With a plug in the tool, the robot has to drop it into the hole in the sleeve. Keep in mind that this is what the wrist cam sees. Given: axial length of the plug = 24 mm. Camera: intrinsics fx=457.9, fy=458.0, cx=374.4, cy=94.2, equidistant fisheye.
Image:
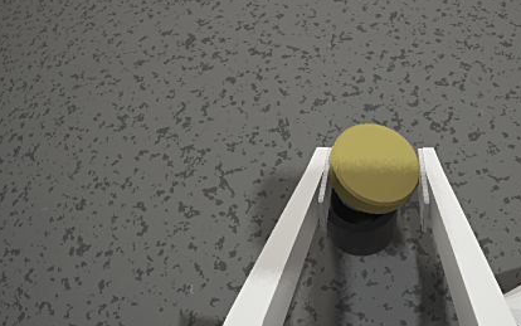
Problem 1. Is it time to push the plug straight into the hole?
No. Tilt the plug's rear end 19° left and 3° farther from the camera, pivoting on its lower end. Then push it straight in.
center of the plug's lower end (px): (358, 189)
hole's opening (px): (359, 197)
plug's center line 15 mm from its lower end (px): (370, 172)
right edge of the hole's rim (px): (389, 195)
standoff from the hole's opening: 6.5 mm
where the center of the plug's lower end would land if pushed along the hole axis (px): (359, 197)
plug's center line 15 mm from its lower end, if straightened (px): (357, 170)
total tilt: 19°
